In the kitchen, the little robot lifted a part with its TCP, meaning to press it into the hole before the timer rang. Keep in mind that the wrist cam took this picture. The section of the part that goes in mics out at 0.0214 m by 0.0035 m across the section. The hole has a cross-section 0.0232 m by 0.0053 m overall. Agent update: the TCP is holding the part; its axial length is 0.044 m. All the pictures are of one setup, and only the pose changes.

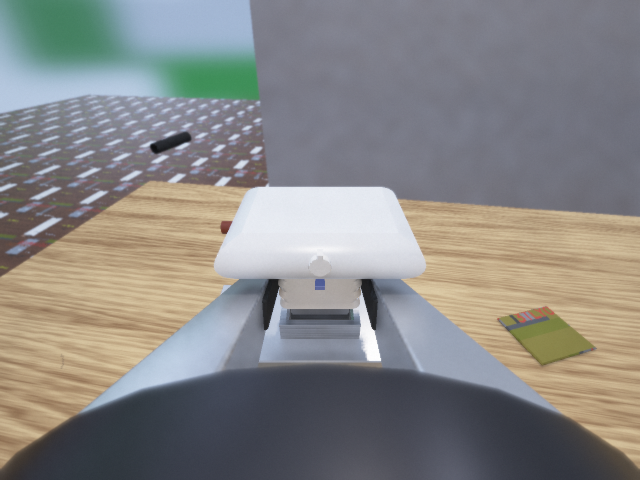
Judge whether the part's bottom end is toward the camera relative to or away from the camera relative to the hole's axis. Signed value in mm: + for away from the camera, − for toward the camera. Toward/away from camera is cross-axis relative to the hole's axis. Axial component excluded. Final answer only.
0.0
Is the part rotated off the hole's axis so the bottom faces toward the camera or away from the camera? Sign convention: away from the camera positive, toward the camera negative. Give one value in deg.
0
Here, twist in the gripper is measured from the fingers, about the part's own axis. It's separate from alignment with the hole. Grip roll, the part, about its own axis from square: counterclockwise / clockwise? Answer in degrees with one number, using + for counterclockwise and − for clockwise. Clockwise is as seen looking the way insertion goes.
0
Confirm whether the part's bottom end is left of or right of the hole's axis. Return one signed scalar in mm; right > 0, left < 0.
0.0
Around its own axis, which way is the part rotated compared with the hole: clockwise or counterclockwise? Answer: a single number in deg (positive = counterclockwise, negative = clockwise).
0
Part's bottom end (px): [320, 310]

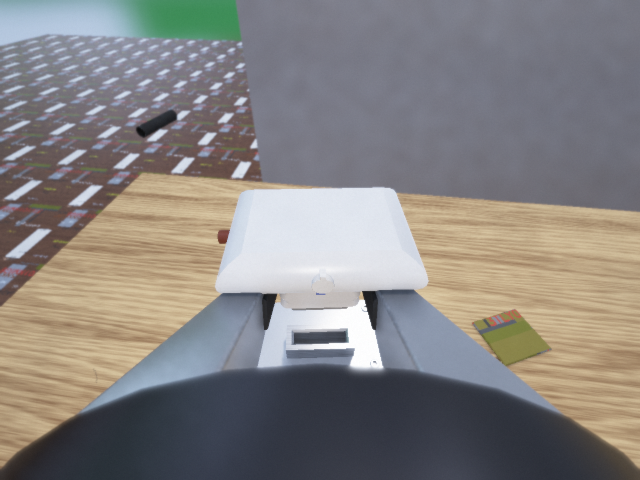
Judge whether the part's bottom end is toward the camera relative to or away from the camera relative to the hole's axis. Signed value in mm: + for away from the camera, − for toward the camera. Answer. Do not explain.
-0.5
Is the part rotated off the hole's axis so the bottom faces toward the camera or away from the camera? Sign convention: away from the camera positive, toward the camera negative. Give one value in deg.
0
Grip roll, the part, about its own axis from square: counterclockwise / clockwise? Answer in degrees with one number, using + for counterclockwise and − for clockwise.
2
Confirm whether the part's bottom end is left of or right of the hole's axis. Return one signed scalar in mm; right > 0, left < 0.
-0.3
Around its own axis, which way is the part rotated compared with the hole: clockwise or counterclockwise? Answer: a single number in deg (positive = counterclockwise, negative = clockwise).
0
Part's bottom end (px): [319, 306]

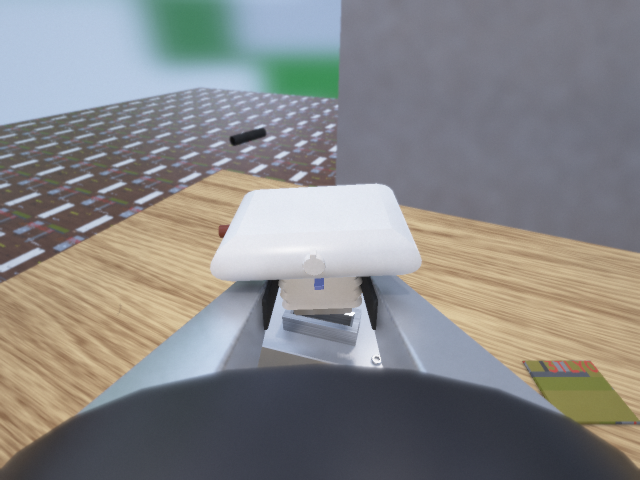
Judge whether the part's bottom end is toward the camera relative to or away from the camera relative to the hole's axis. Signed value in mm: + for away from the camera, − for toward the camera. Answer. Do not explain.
-4.0
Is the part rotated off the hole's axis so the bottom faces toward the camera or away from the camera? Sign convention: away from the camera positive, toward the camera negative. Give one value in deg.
0
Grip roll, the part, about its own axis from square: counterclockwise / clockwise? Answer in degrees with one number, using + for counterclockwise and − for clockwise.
-1
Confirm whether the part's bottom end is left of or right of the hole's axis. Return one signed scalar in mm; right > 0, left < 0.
0.2
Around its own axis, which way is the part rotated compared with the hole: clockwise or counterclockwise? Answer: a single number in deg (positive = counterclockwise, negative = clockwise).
15
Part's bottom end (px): [322, 311]

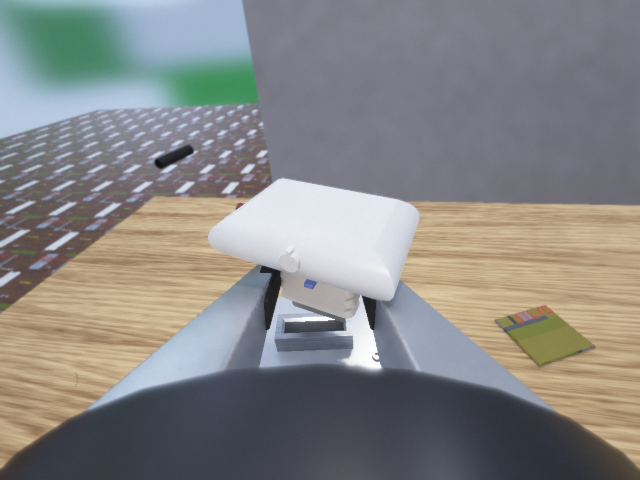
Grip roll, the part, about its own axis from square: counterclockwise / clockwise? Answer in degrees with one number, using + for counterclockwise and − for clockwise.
-24
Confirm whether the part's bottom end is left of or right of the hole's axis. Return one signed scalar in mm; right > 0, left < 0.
2.8
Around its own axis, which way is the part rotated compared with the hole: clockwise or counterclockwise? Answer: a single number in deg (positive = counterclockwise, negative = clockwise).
-24
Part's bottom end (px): [319, 310]

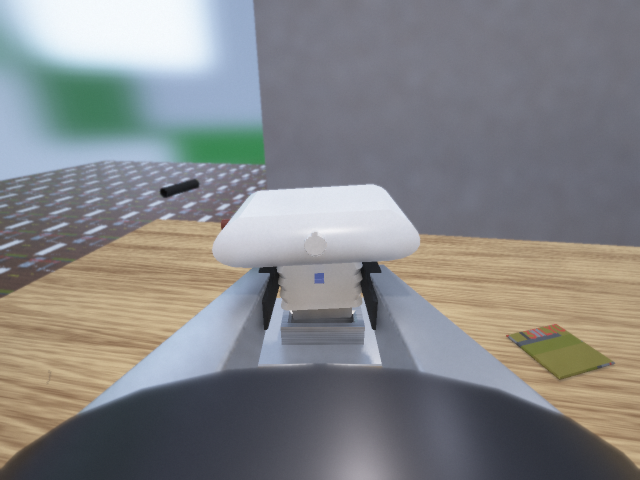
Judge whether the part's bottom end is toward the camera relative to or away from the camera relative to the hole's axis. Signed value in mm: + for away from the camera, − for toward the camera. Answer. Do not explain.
-0.5
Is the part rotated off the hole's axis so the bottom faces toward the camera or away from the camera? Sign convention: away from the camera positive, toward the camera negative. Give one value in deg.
0
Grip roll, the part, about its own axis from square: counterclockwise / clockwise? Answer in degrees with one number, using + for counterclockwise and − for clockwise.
0
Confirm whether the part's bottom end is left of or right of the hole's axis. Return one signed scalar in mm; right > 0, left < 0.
0.0
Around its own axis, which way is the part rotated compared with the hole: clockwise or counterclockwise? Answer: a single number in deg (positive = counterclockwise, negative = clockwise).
0
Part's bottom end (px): [322, 315]

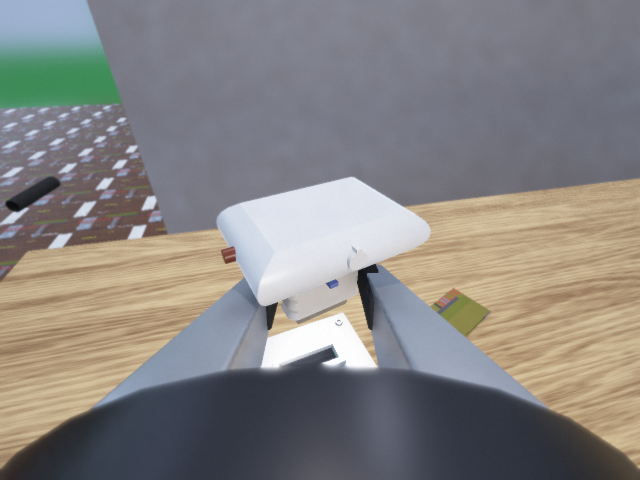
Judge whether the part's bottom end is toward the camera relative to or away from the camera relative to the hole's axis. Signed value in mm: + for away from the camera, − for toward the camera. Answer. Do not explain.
2.3
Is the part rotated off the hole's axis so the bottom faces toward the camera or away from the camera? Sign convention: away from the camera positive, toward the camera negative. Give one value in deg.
-1
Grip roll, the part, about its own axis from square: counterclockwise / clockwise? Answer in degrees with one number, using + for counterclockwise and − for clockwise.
30
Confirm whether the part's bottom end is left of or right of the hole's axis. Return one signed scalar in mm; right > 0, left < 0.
4.6
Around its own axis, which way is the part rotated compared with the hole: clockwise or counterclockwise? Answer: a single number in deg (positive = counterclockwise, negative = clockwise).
6
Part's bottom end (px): [320, 310]

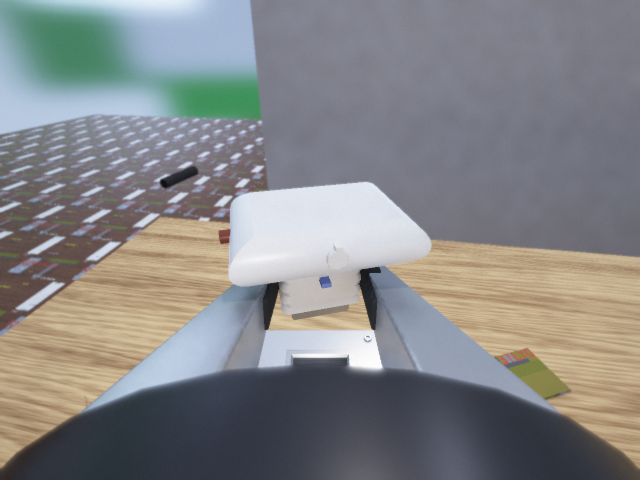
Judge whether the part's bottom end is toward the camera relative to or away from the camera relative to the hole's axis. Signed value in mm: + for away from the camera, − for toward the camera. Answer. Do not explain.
-0.2
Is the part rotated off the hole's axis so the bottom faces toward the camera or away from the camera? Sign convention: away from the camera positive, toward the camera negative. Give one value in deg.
0
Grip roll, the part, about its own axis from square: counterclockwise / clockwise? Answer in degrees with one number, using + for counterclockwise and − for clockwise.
14
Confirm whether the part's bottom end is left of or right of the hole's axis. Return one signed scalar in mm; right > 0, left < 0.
0.0
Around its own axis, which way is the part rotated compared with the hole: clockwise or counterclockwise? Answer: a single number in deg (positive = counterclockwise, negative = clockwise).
14
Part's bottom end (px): [320, 312]

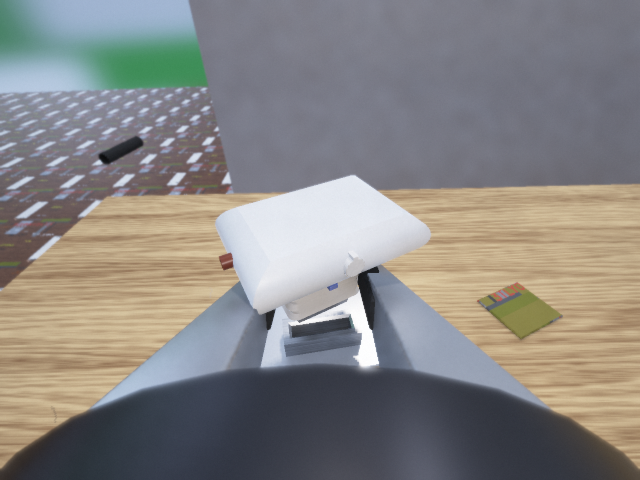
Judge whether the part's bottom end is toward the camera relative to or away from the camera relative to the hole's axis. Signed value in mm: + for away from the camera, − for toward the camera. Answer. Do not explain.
2.2
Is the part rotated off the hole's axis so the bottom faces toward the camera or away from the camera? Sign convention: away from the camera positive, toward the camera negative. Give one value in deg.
0
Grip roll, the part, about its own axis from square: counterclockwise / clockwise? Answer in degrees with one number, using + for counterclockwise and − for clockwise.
28
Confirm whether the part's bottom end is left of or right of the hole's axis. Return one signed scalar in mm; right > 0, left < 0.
0.5
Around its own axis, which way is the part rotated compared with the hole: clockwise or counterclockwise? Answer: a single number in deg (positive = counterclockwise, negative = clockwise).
19
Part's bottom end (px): [321, 309]
